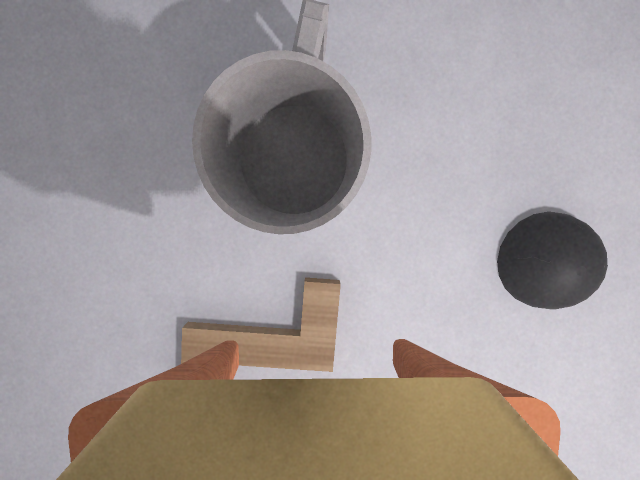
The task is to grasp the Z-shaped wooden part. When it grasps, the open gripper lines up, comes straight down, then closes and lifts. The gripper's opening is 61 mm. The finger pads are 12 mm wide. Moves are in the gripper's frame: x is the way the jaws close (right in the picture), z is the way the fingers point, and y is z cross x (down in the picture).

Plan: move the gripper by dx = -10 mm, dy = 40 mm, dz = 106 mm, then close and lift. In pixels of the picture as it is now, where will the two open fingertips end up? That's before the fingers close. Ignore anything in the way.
[258, 339] and [344, 338]

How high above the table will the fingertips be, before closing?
6 mm

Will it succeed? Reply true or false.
false
